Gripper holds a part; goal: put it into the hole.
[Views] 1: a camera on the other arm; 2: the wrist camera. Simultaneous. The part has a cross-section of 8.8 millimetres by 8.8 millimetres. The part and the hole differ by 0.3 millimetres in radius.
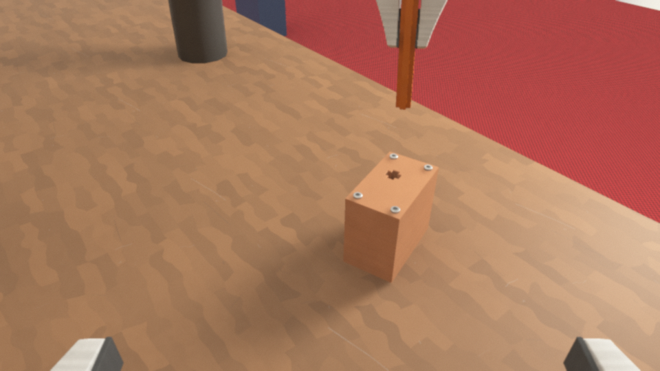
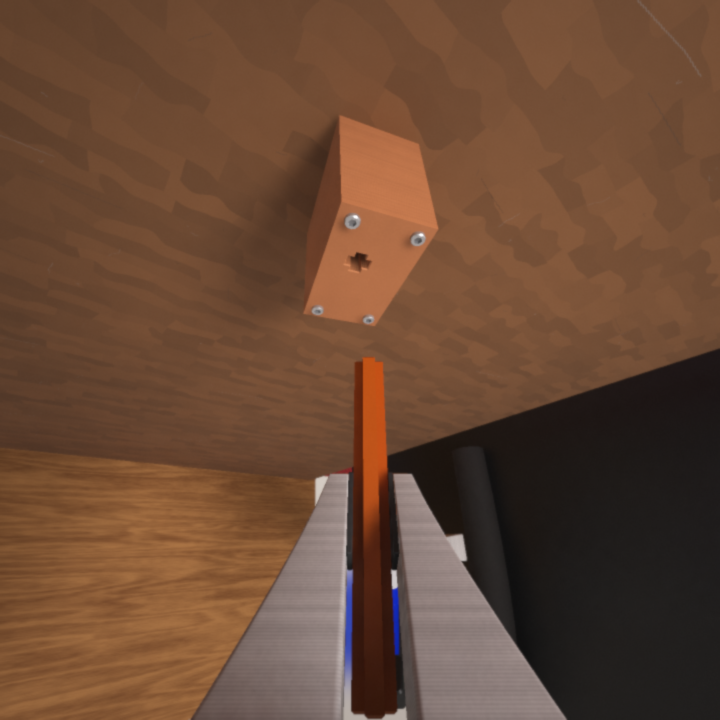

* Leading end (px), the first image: x=403, y=107
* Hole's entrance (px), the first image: x=393, y=174
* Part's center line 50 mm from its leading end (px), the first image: x=408, y=20
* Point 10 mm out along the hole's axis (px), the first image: x=394, y=161
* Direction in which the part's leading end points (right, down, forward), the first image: [0.03, 0.83, 0.55]
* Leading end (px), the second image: x=368, y=363
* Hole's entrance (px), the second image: x=357, y=263
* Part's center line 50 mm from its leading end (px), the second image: x=371, y=542
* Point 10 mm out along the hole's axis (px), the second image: x=358, y=282
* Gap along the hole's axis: 47.3 mm
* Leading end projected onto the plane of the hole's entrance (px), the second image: x=361, y=256
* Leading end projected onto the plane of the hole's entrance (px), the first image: x=395, y=171
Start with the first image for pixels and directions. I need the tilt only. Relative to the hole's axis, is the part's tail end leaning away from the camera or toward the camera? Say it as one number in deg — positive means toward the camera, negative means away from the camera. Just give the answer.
-3
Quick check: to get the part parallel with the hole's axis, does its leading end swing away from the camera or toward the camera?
Away
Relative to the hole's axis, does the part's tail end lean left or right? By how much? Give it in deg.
Left, 2 degrees
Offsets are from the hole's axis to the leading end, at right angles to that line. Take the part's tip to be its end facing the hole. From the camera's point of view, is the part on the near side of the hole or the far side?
The far side.
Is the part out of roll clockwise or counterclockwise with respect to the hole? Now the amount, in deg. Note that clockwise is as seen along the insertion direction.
Counterclockwise, 20 degrees
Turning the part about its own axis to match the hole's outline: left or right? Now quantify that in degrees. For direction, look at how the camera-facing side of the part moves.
Left, 20 degrees
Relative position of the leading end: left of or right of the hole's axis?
Right
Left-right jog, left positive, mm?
1.6 mm
